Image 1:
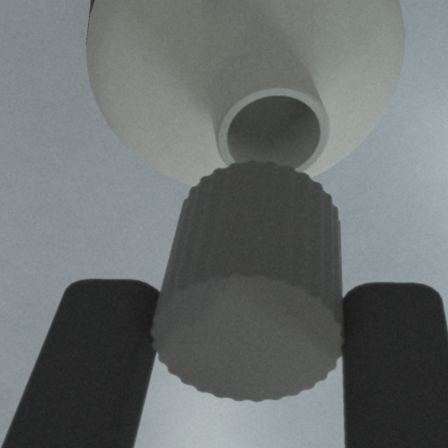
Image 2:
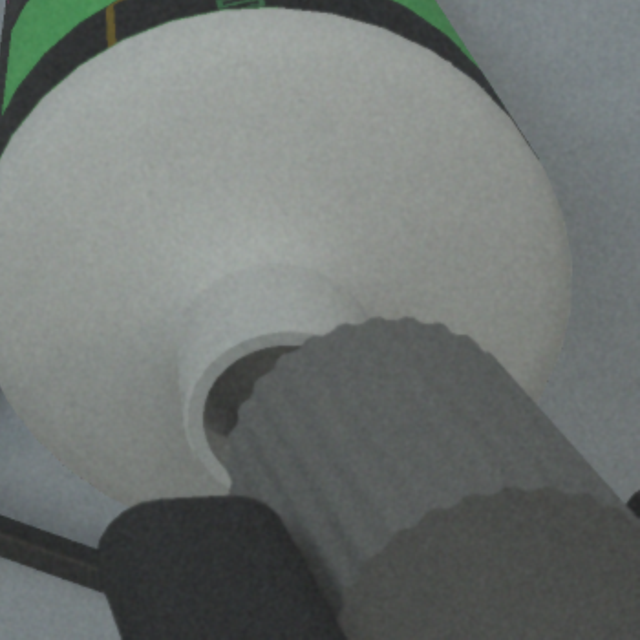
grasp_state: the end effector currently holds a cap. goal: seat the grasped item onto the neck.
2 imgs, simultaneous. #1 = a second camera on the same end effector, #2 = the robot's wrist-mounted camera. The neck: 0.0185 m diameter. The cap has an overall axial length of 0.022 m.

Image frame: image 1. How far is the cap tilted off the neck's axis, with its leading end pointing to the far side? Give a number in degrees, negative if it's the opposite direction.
2
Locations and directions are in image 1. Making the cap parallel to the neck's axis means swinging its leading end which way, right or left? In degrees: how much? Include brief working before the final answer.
Leading end at (260, 225)
20 mm back along its center line: (249, 328)
If it were straight, that would be at (283, 326)
The difference has a component of 33.3 px left
At about 7.95 px/mm, that's 33.3 / 7.95 = 4.2 mm
Its rear end leans asin(4.2 / 20) = 12° that way, so its leading end points right
Final answer: 12 degrees left
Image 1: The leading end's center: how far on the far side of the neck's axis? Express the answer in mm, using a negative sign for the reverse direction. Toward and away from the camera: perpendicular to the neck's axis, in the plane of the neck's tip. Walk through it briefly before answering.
Image 1: leading end at (260, 225), neck at (274, 137)
Image 2: leading end at (374, 450), neck at (290, 421)
Let g be the gap along the axis, d the offset away from image 1's camera, and s the offset to the right in image 1
s ≈ -5.4 mm
In image 1 it looks 12.1 mm out along the axis: 0.56 g + 0.83 d + 0.04 s = 12.1
In image 2 it looks 3.0 mm out along the axis: 0.53 g - 0.85 d - 0.06 s = 3.0
Solving: g = 13.9 mm, d = 5.5 mm
Final answer: 5.5
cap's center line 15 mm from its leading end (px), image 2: (455, 569)
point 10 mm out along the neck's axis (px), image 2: (305, 486)
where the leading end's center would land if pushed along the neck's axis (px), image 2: (347, 361)
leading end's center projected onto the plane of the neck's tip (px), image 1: (248, 171)
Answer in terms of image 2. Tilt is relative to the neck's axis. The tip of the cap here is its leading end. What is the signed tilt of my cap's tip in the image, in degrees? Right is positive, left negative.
-12°
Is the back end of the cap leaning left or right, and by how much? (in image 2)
Right, 12°
